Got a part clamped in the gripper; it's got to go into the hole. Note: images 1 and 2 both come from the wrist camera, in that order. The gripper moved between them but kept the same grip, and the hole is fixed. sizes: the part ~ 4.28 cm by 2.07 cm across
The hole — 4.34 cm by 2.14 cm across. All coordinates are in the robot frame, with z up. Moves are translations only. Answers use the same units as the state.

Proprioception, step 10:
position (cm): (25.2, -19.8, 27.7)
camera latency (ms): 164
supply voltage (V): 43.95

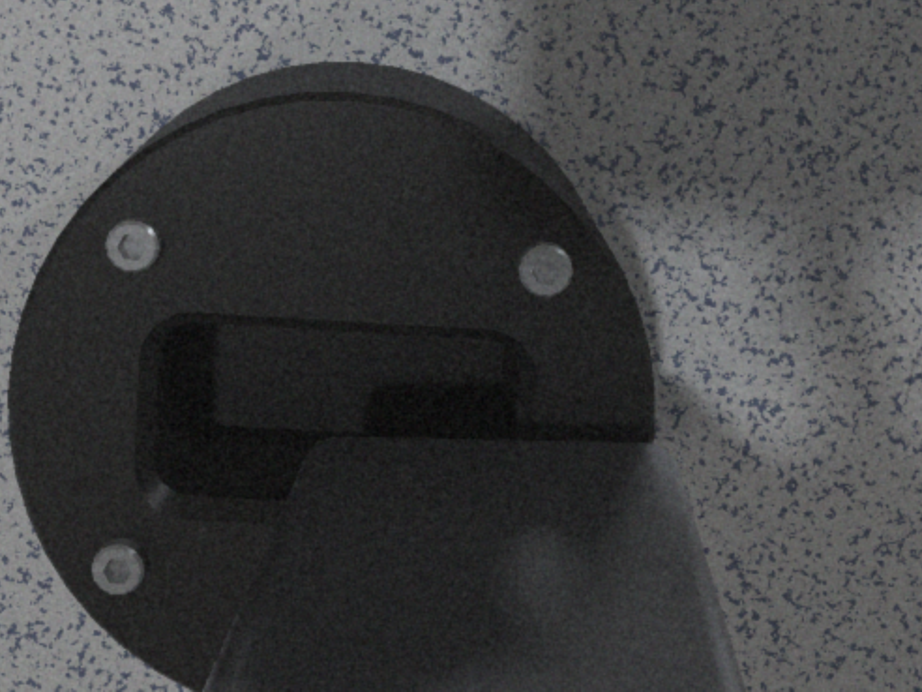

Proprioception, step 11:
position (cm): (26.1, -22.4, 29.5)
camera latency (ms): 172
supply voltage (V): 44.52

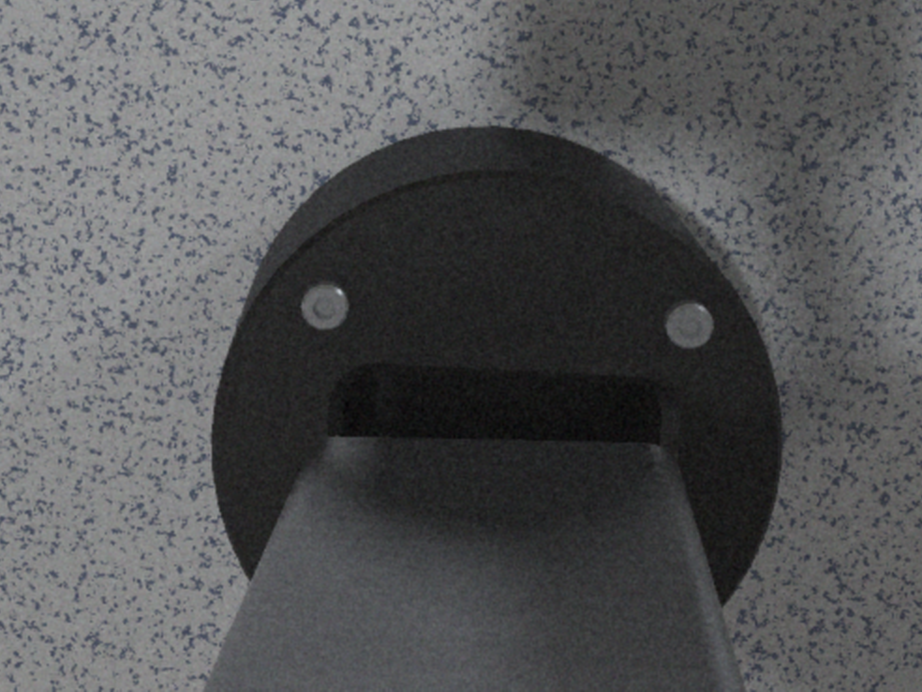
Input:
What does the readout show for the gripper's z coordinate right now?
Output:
29.5 cm
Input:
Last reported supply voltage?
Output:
44.52 V
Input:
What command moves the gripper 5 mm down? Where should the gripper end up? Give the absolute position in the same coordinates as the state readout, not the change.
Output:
(26.1, -22.4, 29.0)
